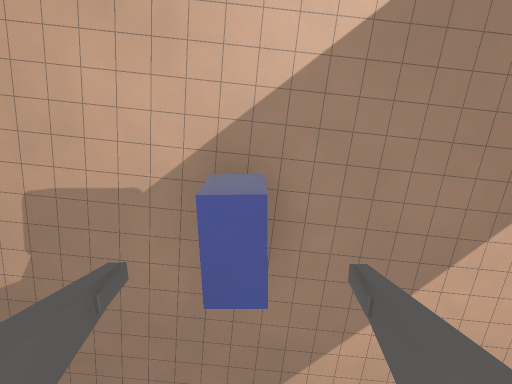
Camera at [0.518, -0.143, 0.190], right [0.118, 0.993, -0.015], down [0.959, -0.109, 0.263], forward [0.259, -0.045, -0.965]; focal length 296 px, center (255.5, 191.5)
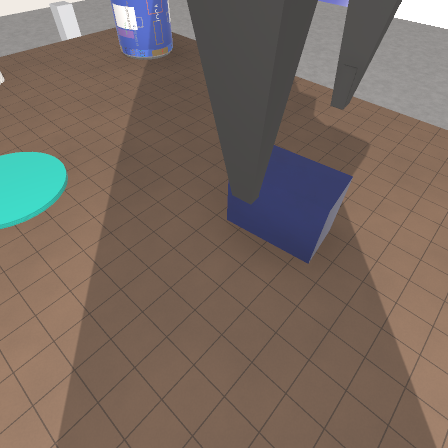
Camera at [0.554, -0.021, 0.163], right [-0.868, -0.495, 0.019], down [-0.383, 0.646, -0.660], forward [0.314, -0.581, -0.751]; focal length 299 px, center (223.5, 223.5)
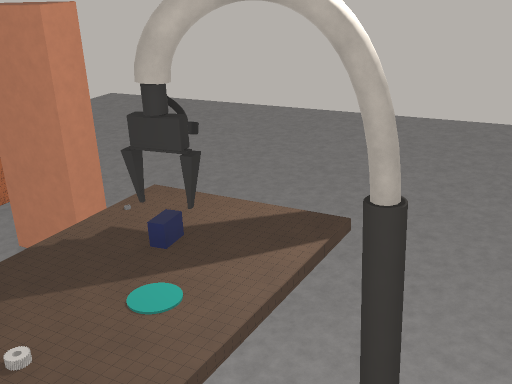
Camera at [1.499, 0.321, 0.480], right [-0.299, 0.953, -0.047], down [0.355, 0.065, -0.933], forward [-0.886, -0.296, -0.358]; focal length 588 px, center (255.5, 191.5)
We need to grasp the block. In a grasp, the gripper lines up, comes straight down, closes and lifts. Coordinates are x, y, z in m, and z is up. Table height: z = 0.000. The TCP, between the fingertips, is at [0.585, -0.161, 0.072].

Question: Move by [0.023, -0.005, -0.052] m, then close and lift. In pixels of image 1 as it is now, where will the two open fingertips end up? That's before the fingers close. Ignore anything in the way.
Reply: [164, 260] and [318, 261]

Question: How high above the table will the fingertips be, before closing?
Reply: 0.020 m

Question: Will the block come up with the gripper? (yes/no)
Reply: yes

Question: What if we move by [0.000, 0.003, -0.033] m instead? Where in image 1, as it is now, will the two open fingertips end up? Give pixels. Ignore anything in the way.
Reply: [158, 239] and [336, 240]

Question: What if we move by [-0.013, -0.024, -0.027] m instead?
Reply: [100, 226] and [286, 227]

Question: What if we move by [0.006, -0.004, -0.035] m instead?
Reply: [150, 248] and [324, 249]

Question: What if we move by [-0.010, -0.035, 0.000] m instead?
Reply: [45, 258] and [266, 259]
